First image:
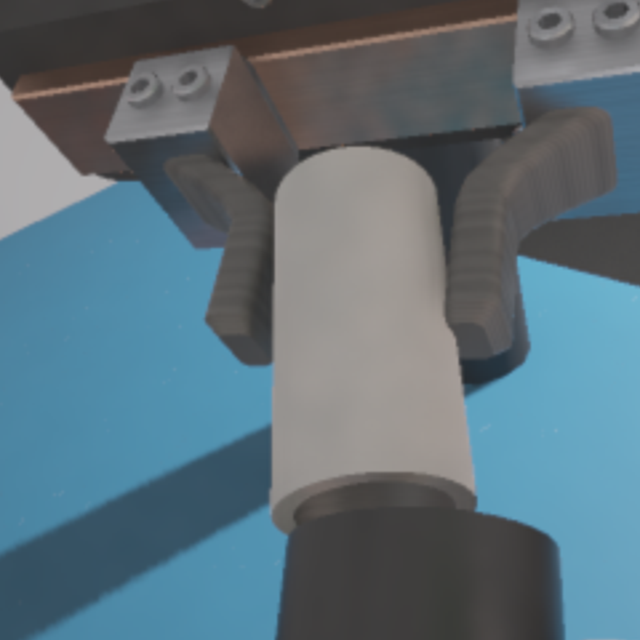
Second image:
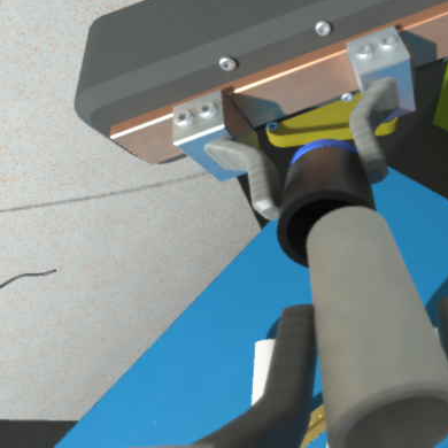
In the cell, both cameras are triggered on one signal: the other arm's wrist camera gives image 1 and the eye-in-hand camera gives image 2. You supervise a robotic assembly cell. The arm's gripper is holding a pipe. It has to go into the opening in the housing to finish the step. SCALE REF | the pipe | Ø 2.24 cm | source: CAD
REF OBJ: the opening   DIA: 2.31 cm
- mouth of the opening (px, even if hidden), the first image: (422, 552)
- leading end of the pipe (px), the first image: (375, 513)
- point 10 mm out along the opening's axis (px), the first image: (425, 462)
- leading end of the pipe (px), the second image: (349, 241)
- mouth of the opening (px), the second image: (328, 233)
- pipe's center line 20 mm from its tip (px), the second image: (365, 301)
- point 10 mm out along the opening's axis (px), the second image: (329, 258)
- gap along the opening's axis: 4 mm
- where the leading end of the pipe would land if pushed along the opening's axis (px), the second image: (348, 230)
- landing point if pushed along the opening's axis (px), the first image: (372, 554)
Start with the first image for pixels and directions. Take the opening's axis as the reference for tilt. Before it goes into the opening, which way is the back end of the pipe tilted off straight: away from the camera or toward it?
The back end is tilted 2° away from the camera.
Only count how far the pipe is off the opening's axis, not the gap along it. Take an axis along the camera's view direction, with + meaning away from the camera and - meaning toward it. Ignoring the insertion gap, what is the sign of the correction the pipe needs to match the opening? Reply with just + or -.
-
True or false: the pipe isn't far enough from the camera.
False
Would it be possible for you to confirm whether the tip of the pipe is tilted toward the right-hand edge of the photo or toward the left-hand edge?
It is tilted toward the right-hand edge.
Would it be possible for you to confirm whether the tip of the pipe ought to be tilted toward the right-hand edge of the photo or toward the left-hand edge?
It ought to be tilted toward the left-hand edge.
